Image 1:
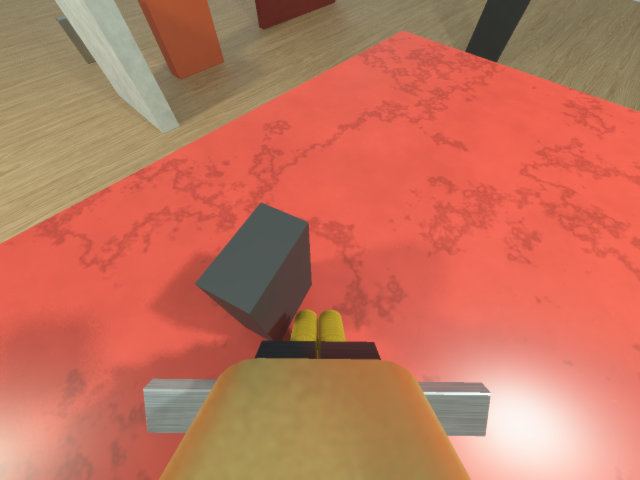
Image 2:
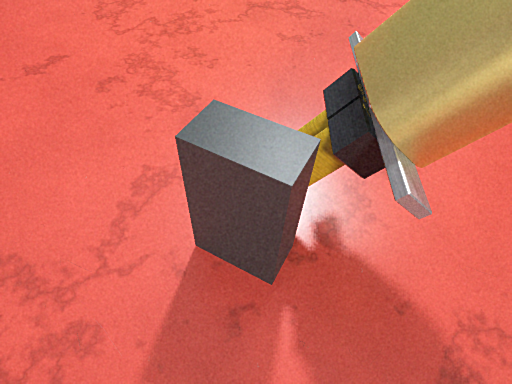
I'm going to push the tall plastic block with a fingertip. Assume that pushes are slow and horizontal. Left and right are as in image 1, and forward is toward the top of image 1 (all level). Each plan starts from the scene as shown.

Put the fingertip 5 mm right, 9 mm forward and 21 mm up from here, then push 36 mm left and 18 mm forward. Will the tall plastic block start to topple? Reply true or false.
true

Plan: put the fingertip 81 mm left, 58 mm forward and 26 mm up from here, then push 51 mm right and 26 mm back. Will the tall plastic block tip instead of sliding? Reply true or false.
true

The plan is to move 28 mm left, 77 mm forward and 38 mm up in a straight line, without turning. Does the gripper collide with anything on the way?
Yes

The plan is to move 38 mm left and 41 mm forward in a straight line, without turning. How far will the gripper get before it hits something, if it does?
About 12 mm
